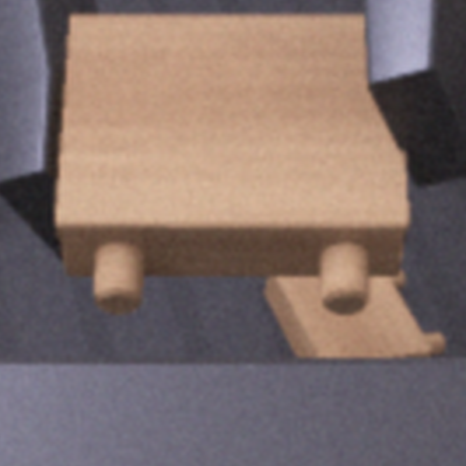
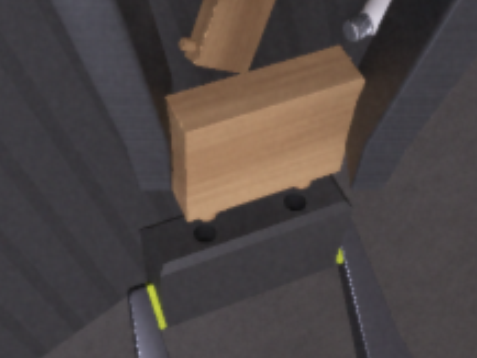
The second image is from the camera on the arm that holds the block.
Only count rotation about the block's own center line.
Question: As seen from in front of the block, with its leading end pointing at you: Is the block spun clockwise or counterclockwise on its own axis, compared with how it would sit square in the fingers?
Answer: Clockwise

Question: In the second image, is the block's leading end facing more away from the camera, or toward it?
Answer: Away

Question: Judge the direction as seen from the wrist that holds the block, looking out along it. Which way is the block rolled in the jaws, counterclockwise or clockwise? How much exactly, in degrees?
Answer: 22 degrees counterclockwise

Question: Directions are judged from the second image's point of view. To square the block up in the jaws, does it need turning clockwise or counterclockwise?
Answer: Clockwise
